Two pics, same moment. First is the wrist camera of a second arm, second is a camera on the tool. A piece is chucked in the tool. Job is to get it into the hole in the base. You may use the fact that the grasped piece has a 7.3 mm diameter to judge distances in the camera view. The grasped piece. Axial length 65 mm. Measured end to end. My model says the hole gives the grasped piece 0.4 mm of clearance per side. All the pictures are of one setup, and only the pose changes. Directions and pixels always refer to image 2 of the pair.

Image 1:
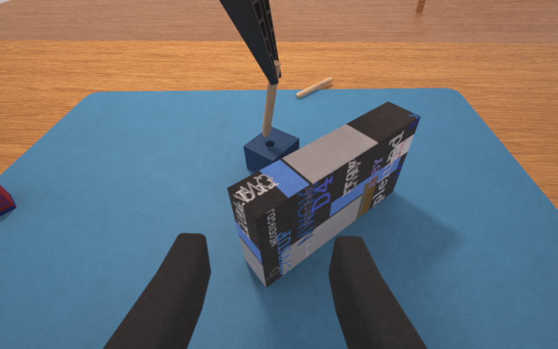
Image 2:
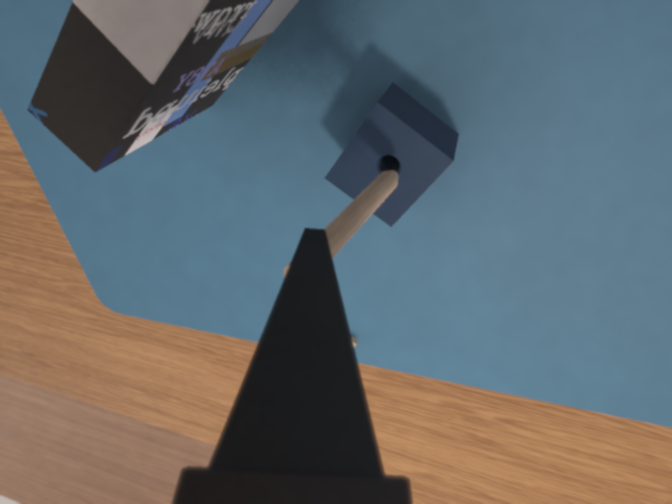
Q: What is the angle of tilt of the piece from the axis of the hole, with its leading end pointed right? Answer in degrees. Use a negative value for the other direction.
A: 10.2
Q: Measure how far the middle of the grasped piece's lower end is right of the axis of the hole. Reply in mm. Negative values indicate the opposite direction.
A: 3
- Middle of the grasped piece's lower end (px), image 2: (392, 175)
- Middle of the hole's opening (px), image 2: (388, 165)
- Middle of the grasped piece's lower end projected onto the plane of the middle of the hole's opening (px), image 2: (397, 165)

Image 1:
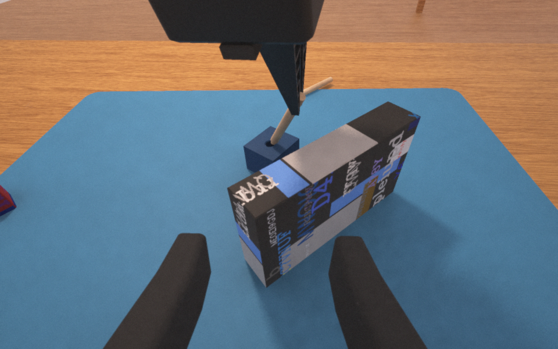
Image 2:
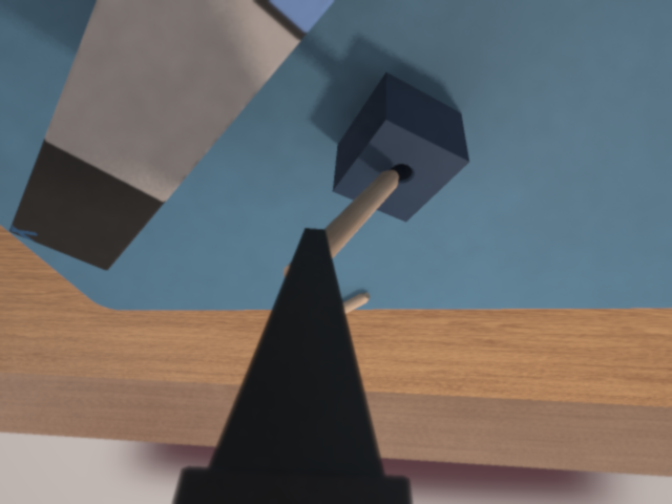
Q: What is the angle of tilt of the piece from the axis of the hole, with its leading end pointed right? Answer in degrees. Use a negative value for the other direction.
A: 21.3
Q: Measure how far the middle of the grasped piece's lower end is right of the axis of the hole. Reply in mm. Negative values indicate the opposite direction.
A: -3
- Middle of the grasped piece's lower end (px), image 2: (392, 175)
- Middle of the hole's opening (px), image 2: (401, 173)
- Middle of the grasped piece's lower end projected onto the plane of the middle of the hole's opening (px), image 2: (392, 173)
